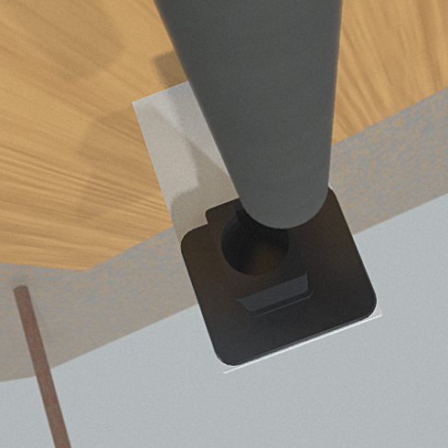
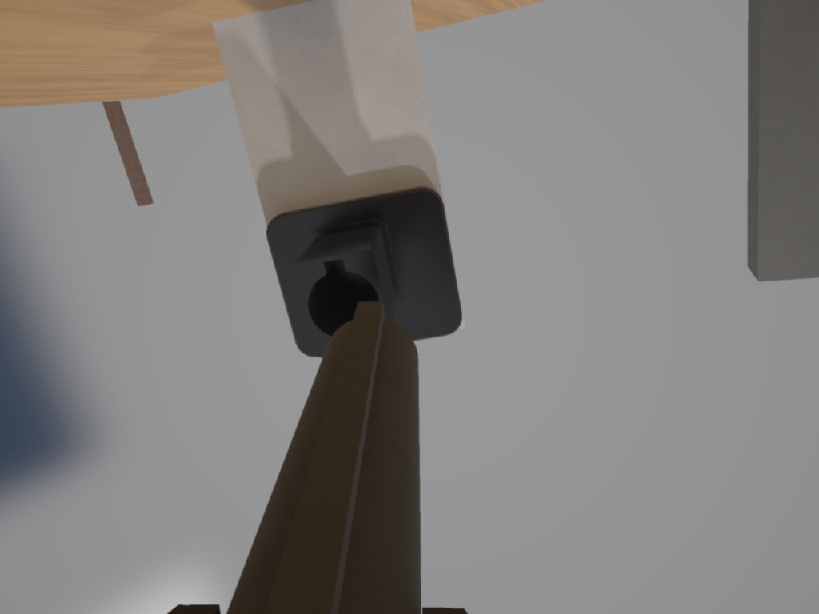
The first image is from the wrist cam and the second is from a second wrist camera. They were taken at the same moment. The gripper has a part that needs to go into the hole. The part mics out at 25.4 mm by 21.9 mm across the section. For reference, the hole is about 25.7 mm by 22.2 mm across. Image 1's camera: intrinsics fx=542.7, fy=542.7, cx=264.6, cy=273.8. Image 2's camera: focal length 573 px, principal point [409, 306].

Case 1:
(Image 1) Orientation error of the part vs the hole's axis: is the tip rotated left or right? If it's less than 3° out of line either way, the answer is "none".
none
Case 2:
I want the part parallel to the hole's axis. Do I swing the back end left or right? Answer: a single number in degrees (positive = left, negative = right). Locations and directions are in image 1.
0
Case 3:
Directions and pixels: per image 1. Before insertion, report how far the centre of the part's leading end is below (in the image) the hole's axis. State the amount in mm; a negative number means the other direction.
-3.5
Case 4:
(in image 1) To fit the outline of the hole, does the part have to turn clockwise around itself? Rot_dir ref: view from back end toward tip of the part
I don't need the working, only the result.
no
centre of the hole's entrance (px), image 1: [254, 241]
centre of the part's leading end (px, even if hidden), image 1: [283, 186]
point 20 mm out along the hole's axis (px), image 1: [247, 225]
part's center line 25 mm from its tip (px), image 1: [275, 144]
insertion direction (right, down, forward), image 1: [0.09, 0.17, 0.98]
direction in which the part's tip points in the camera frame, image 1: [0.09, 0.17, 0.98]
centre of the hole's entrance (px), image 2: [343, 305]
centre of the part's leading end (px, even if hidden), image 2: [372, 358]
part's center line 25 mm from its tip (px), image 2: [362, 411]
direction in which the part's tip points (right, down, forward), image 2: [0.01, -0.33, 0.95]
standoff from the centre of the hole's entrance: 43.1 mm
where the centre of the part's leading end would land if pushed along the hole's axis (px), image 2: [382, 300]
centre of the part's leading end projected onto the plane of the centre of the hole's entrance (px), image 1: [290, 230]
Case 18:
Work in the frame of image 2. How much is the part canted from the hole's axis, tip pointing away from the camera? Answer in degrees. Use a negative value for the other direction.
0
